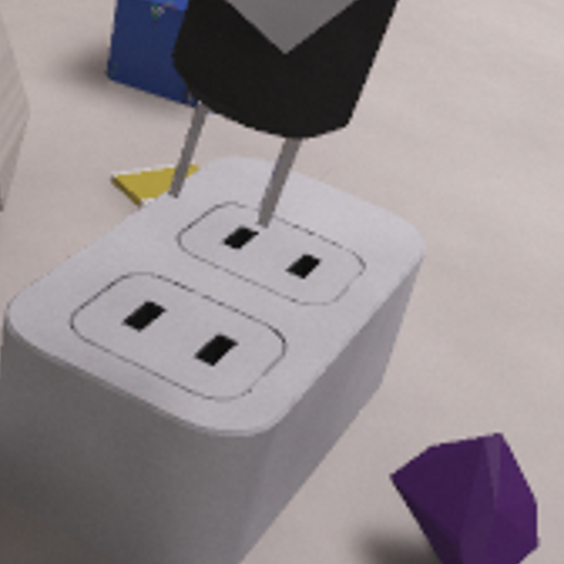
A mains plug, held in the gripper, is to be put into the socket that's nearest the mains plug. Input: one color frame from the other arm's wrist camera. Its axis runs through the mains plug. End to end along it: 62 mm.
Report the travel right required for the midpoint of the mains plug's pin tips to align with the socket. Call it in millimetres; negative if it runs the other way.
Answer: -1.8
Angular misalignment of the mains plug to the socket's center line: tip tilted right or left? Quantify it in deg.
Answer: 7 degrees left
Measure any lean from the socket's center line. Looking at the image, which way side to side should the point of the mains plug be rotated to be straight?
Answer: Right
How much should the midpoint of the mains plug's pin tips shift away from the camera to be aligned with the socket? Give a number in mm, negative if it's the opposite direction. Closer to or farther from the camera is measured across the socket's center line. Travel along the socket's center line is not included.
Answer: 4.2
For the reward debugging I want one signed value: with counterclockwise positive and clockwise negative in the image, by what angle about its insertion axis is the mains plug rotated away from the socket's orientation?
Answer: 22°
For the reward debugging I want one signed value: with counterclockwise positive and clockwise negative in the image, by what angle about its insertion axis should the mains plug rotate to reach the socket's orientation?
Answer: -22°
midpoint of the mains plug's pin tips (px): (219, 202)
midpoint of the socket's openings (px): (179, 332)
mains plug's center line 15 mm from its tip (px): (253, 108)
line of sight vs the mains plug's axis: 63 degrees
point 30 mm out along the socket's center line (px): (215, 157)
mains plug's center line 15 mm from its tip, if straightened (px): (239, 104)
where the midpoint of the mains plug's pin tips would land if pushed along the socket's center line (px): (188, 350)
